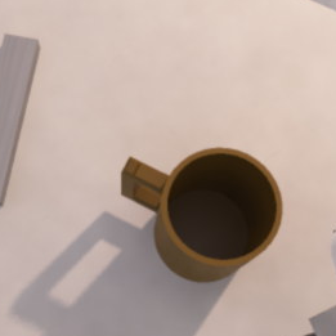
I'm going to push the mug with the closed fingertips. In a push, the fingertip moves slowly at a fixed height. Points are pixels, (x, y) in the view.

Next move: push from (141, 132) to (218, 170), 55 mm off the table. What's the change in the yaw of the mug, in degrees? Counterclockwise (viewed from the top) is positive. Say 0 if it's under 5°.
-37

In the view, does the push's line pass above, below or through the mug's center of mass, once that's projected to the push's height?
Above it

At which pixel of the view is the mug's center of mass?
(201, 218)

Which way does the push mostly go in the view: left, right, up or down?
right
